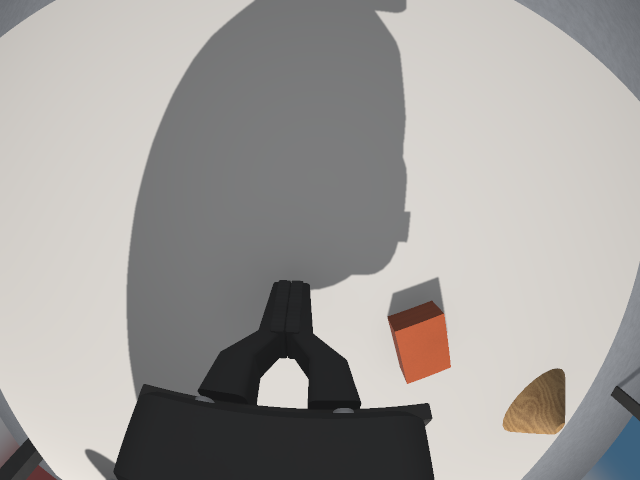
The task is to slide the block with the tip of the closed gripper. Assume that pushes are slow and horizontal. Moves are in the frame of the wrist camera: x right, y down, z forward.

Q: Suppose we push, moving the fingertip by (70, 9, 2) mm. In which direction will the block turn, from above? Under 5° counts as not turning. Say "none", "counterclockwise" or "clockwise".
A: clockwise

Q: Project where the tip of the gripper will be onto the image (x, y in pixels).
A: (451, 310)

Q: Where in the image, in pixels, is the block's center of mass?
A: (420, 343)

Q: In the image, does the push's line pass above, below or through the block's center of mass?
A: Above it

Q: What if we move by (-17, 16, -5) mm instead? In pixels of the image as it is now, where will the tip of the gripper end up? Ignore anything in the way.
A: (249, 334)
